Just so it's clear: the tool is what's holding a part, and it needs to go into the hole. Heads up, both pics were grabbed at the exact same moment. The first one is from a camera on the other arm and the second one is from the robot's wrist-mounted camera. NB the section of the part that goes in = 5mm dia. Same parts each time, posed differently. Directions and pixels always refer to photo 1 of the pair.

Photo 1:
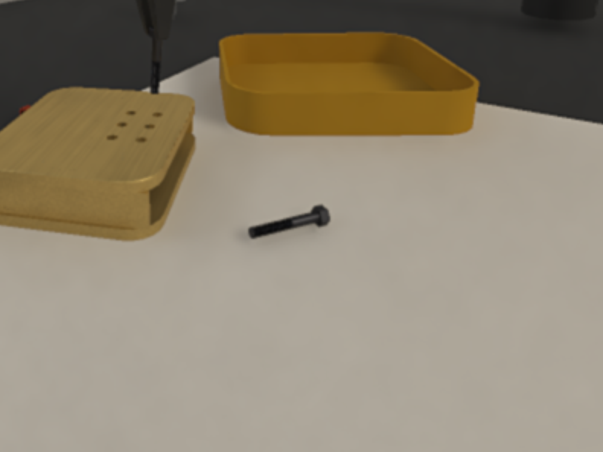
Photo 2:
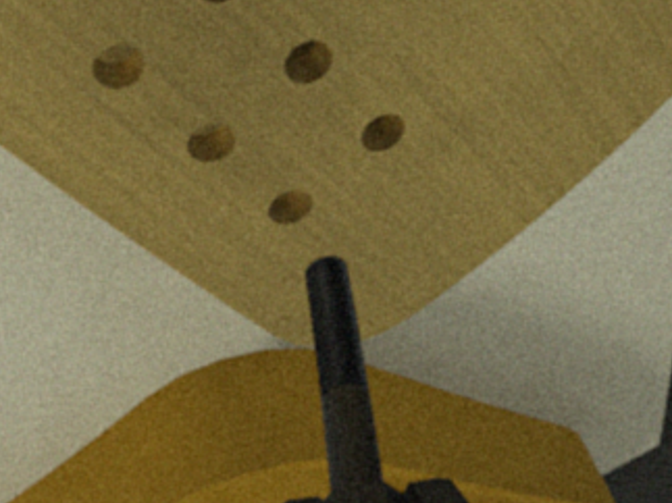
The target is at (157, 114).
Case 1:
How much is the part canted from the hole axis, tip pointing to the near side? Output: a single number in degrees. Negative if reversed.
-8
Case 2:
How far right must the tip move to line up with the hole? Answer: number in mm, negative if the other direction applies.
1.1
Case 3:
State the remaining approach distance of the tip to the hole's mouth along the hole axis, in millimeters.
12.1 mm

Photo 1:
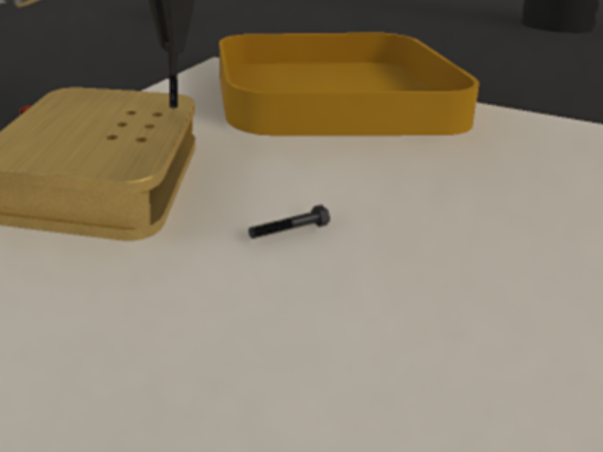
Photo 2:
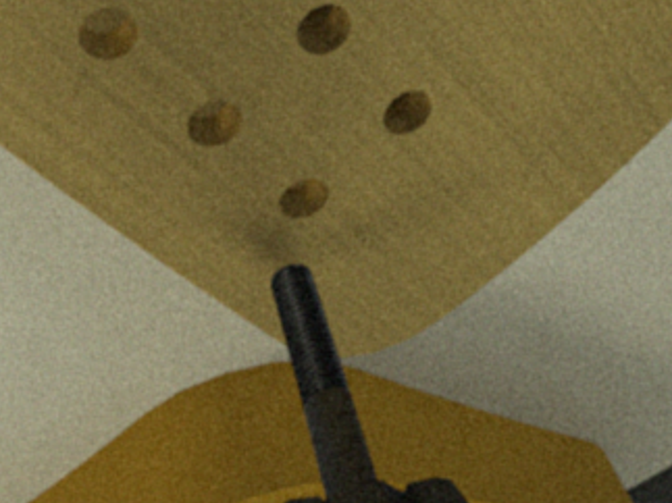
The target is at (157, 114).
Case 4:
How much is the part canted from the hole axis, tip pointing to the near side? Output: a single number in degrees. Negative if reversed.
-2
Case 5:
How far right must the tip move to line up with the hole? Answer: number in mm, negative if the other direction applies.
-8.7
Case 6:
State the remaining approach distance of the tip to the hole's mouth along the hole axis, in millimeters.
2.4 mm

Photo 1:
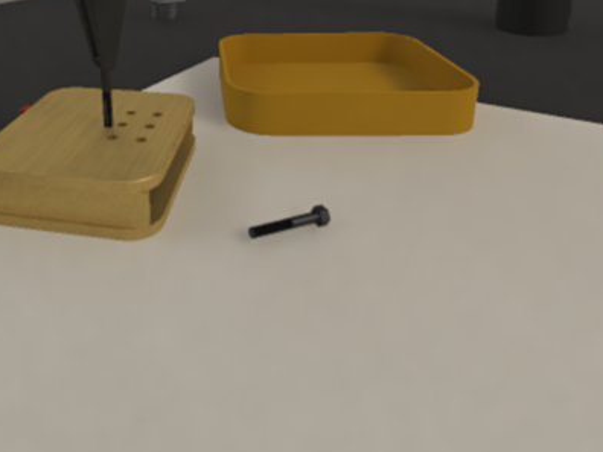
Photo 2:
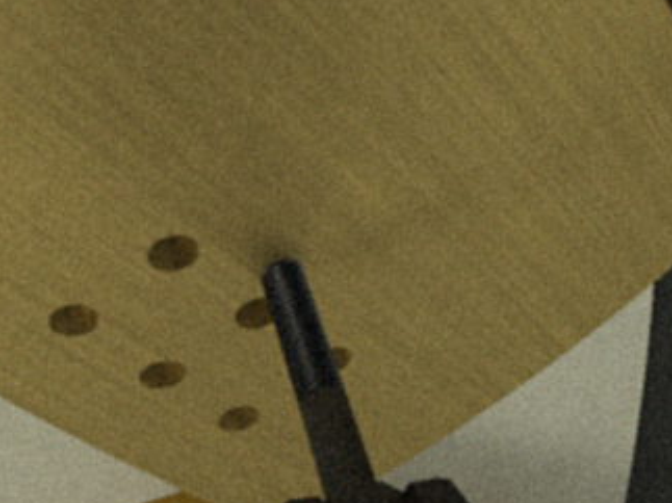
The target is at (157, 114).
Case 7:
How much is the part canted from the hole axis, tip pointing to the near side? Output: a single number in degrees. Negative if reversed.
0
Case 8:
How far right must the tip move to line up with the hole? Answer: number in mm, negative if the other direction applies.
24.9
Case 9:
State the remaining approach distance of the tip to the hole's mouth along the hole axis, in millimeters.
0.1 mm

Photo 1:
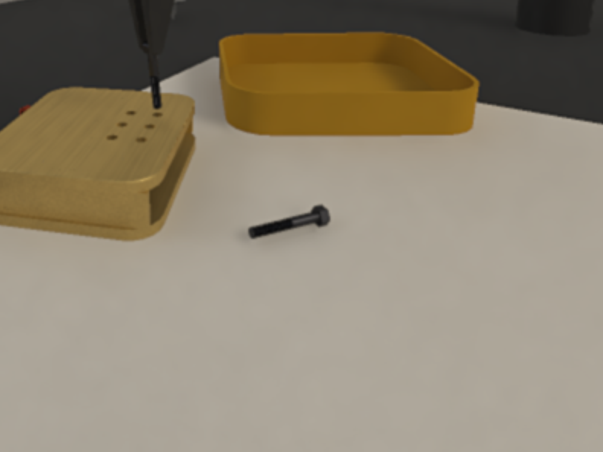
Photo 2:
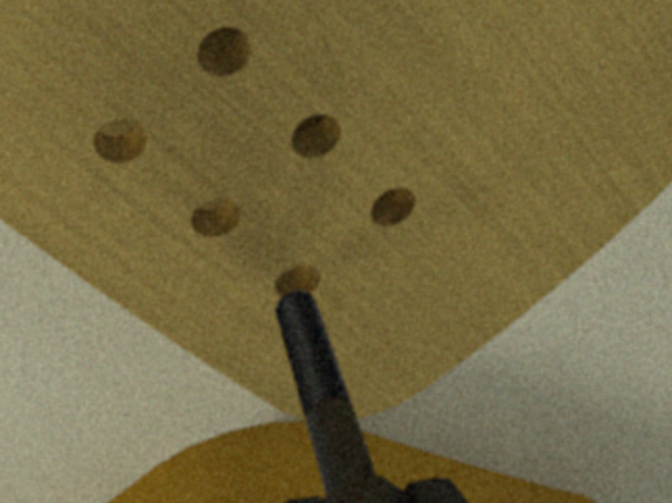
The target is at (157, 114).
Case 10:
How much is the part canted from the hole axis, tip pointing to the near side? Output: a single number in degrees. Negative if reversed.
-5
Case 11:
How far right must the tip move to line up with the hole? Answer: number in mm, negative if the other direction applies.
-0.2
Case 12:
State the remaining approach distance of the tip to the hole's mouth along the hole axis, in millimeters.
4.7 mm
